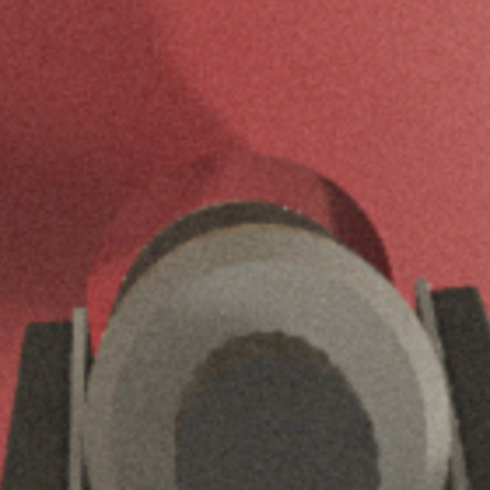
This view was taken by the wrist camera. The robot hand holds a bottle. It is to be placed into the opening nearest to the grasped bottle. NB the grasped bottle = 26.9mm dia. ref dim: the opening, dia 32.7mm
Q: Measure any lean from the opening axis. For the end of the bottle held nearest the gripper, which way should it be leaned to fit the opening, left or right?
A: left

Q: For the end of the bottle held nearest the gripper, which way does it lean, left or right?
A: right

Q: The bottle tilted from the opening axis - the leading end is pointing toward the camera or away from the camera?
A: Away

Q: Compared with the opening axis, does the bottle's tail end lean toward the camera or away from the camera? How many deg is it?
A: Toward, 20°

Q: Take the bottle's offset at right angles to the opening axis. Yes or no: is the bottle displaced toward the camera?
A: Yes

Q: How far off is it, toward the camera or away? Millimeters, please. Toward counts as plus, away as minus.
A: +1.9 mm
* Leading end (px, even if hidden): (244, 341)
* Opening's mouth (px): (241, 302)
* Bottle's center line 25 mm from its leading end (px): (255, 383)
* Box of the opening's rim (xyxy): [87, 152, 394, 449]
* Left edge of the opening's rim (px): (88, 313)
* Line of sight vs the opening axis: 26°
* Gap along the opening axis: 11.9 mm
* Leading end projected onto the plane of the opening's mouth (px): (240, 285)
